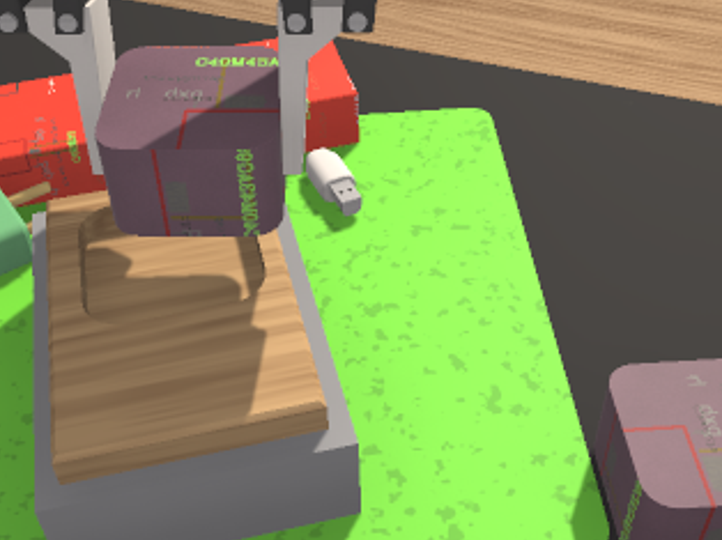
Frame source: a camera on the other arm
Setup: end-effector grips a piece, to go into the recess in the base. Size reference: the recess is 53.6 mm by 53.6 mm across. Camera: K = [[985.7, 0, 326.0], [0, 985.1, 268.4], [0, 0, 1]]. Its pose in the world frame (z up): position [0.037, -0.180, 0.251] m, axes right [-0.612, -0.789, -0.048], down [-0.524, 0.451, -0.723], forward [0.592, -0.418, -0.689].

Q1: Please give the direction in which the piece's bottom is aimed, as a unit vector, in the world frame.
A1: [0.04, 0.01, -1.00]
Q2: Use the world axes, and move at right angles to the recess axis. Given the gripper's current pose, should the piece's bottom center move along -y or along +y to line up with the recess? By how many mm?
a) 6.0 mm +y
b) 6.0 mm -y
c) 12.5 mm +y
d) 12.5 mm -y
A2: c
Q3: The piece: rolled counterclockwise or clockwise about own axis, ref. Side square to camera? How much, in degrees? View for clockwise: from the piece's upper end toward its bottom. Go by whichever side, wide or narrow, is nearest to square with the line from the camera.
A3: 11.4° clockwise
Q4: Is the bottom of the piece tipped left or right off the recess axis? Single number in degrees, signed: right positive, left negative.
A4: -1.3
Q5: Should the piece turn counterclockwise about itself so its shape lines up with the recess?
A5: Yes
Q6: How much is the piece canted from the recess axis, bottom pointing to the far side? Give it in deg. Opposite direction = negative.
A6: 2.0
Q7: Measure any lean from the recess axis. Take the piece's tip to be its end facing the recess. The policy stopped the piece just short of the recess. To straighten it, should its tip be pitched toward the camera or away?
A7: Its tip should be pitched toward the camera.
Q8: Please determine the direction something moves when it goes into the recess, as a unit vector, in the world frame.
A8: [0.00, 0.00, -1.00]
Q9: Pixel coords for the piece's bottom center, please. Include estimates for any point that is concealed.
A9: x=205, y=180
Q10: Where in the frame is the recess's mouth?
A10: x=169, y=250
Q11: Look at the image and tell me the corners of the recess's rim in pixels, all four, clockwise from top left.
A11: x=76, y=211, x=243, y=181, x=272, y=295, x=83, y=331
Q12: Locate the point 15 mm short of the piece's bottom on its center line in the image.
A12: x=199, y=138
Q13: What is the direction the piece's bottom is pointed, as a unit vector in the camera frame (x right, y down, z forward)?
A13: [0.02, 0.70, 0.71]
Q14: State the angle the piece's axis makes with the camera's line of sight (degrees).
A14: 50.3
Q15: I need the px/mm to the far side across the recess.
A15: 2.2
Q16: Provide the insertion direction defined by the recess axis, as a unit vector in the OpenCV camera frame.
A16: [0.05, 0.72, 0.69]
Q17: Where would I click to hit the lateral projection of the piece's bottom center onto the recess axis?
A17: x=155, y=188
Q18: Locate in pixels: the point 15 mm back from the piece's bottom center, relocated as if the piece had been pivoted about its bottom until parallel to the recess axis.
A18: x=197, y=138
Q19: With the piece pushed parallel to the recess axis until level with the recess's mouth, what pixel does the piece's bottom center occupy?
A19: x=215, y=243
